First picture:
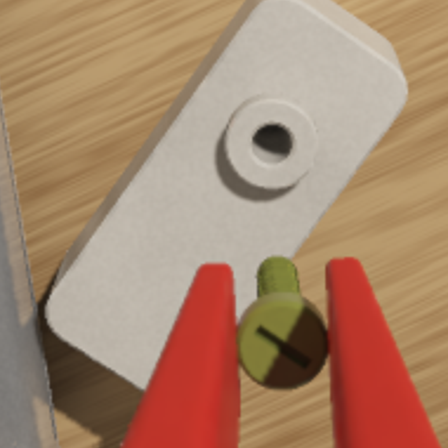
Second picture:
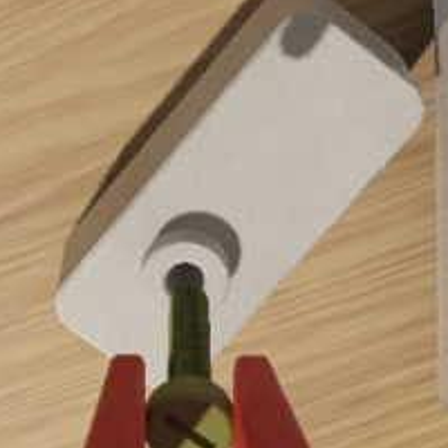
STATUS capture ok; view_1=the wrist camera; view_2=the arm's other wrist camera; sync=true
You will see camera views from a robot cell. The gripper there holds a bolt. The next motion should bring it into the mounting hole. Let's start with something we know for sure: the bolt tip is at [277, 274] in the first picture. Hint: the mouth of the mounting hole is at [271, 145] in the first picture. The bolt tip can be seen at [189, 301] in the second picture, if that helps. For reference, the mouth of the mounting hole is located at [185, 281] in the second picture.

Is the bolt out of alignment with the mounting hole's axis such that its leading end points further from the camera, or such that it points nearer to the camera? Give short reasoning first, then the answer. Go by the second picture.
If it were straight, the bolt would be seen about 25° from end-on
It's seen about 30° from end-on
Its back end leans 30 - 25 = 5° further from the camera, so its leading end points nearer to the camera
=> nearer
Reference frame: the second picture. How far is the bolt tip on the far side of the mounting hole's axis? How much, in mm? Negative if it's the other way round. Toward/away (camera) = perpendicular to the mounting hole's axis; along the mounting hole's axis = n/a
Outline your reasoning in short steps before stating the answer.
The second picture: leading end at [189, 301], mounting hole at [185, 281]
The first picture: leading end at [277, 274], mounting hole at [271, 145]
Let g be the gap along the axis, d the offset away from the second picture's camera, and s the offset to the right in the second picture
s ≈ 0.3 mm
In the second picture it looks 2.4 mm out along the axis: 0.41 g + 0.91 d = 2.4
In the first picture it looks 15.3 mm out along the axis: 0.27 g - 0.96 d + 0.09 s = 15.3
Solving: g = 25.3 mm, d = -8.8 mm
=> -8.8
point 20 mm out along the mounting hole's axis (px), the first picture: [272, 189]
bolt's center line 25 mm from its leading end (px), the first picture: [282, 339]
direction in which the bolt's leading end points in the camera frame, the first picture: [-0.02, -0.15, 0.99]
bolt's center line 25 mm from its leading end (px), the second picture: [189, 419]
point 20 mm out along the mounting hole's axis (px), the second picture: [188, 346]
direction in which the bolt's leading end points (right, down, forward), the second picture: [0.04, -0.37, 0.93]
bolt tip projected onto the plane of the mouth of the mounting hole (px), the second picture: [185, 222]
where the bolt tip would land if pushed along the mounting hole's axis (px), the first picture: [276, 208]
